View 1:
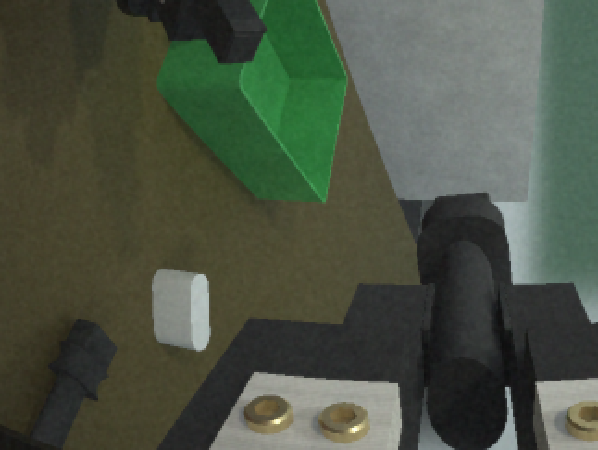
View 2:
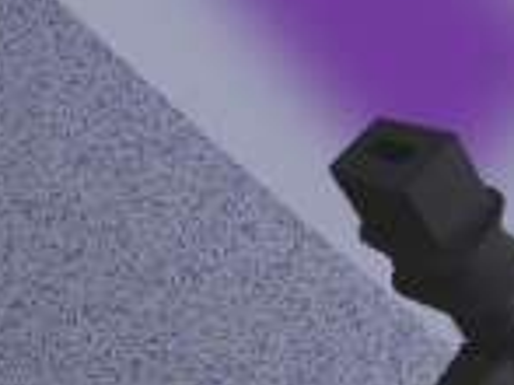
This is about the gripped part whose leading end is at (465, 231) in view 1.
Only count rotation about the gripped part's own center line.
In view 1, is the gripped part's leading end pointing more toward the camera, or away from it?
Away
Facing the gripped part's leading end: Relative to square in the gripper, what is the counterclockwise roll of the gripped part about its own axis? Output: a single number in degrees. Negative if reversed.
-6
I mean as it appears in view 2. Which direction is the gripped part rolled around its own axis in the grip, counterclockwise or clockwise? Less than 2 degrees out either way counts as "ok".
Clockwise
